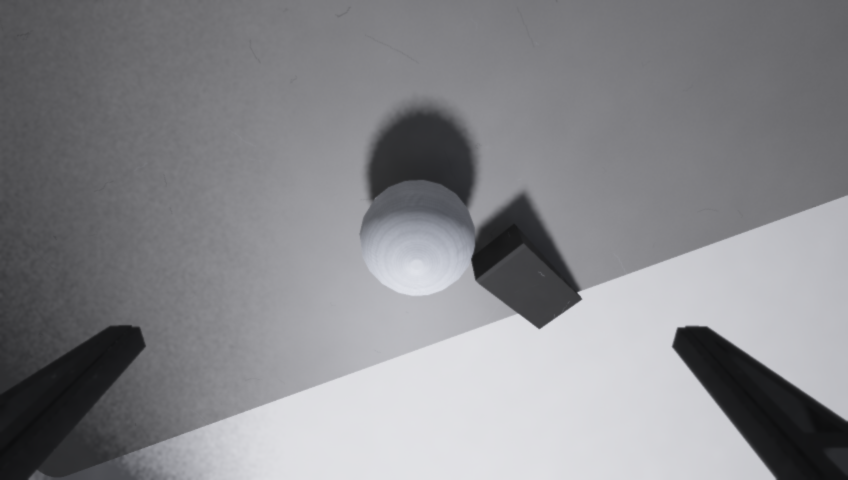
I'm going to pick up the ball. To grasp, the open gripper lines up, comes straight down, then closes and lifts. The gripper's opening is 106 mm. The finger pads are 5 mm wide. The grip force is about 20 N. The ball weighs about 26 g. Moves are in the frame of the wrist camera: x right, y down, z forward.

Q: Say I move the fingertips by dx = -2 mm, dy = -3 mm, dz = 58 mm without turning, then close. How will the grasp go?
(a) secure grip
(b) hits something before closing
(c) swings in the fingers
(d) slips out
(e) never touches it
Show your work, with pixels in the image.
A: Open fingertips: [248, 290] and [570, 290]
Their height above the table: 51 mm
Way in: clear.
Between the pads: nothing. They close 8 mm short of it.
Answer: e

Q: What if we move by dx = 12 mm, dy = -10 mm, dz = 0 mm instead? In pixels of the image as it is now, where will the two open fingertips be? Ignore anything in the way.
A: [205, 288] and [734, 288]

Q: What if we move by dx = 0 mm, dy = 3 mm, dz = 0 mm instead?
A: [144, 352] and [673, 352]
